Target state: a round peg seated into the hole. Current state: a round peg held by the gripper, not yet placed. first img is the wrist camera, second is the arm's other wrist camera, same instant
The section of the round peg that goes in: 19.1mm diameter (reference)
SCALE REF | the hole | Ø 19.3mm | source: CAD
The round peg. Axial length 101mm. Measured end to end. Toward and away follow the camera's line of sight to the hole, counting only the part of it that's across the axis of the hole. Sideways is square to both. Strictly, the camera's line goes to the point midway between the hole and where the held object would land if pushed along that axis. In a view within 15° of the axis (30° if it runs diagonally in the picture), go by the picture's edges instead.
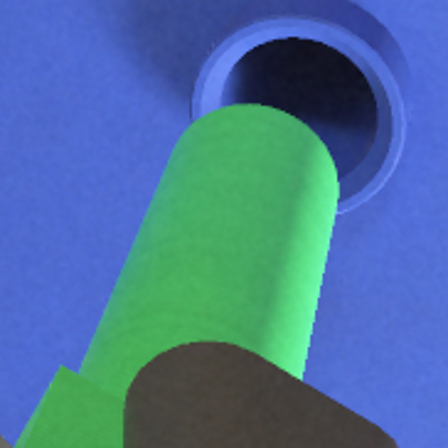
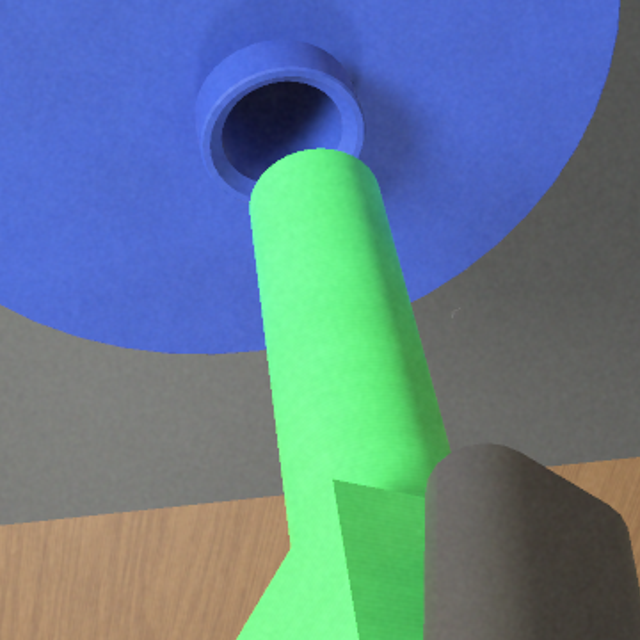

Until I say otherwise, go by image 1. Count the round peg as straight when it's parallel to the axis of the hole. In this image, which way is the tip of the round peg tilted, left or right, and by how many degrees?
Left, 3 degrees

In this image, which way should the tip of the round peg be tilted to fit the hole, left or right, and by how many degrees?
Right, 3 degrees

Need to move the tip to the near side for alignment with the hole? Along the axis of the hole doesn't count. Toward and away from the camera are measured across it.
yes

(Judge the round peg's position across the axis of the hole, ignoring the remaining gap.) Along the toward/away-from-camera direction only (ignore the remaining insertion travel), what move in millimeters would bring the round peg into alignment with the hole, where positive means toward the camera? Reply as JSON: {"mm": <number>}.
{"mm": 1}

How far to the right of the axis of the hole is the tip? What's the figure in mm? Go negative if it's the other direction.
-2

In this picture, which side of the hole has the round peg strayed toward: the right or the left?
It has strayed toward the left.
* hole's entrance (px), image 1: (295, 119)
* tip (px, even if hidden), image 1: (254, 177)
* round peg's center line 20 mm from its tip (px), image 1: (228, 261)
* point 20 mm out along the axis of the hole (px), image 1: (265, 189)
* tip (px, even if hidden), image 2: (314, 195)
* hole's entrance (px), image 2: (284, 140)
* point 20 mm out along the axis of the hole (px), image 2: (305, 214)
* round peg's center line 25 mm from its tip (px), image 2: (335, 305)
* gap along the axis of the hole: 16 mm
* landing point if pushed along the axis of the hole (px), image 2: (296, 136)
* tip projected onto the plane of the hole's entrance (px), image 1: (279, 120)

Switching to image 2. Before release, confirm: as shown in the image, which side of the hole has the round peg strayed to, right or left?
Right
